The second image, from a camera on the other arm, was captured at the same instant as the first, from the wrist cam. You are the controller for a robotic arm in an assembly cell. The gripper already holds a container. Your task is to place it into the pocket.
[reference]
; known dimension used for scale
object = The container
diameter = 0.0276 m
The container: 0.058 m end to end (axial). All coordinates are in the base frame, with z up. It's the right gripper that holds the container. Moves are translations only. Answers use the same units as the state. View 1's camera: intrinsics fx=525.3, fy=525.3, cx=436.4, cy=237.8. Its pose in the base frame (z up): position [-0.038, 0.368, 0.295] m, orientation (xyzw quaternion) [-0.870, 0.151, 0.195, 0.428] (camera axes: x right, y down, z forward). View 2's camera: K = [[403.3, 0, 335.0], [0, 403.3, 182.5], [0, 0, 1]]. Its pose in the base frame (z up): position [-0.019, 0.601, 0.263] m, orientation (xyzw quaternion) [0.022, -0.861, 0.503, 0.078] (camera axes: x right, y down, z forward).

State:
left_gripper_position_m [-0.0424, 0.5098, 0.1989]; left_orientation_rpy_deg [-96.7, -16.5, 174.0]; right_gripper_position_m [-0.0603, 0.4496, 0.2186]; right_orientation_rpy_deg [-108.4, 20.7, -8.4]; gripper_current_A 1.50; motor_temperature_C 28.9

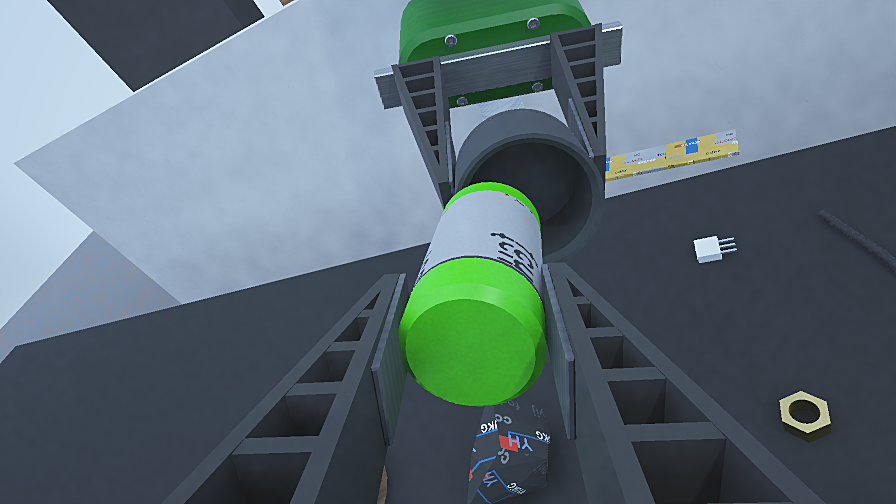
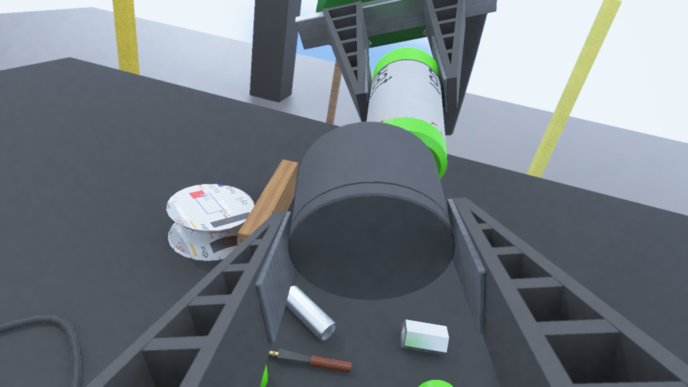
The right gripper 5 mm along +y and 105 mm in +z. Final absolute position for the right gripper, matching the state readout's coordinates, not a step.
[-0.0603, 0.4546, 0.3236]
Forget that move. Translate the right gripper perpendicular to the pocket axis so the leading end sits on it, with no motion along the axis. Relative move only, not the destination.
[0.0116, -0.0009, -0.0018]
